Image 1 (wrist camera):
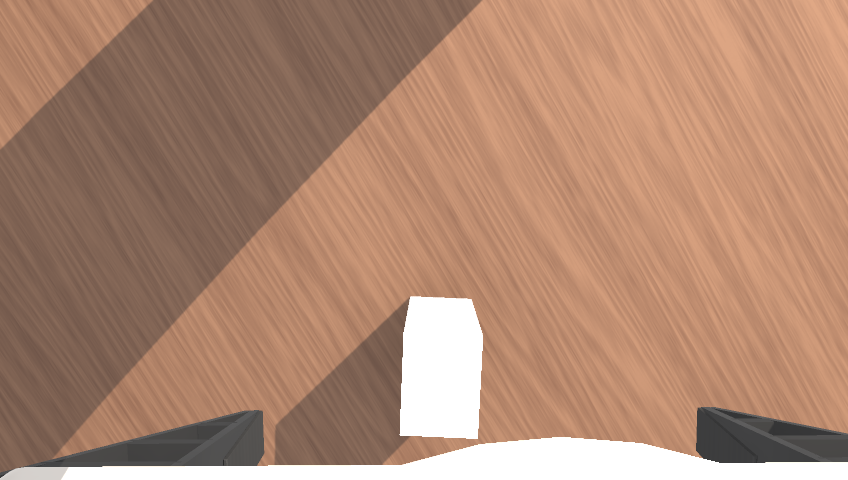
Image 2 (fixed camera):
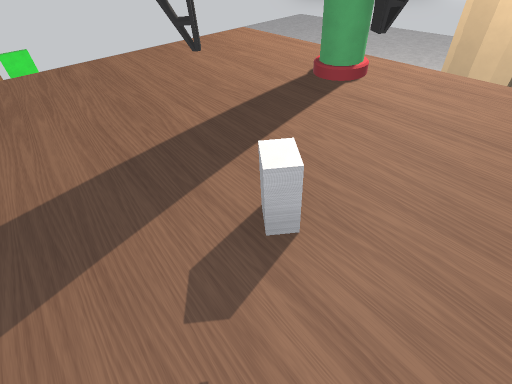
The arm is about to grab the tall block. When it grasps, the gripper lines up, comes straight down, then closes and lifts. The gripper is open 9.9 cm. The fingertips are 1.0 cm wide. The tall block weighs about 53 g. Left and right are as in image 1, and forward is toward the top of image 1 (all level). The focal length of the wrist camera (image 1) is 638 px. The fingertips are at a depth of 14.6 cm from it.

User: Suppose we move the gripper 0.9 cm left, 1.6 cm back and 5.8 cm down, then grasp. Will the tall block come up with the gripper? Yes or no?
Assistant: No

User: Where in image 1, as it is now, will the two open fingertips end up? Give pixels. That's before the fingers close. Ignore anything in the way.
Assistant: (284, 407) and (592, 405)

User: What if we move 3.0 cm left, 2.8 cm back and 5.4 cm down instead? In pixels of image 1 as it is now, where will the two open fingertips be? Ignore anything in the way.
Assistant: (215, 447) and (526, 445)

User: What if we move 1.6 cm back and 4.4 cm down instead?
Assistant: (303, 425) and (633, 423)

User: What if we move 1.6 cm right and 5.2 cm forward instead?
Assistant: (327, 207) and (777, 202)

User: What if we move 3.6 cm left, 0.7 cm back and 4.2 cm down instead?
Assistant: (182, 399) and (515, 396)
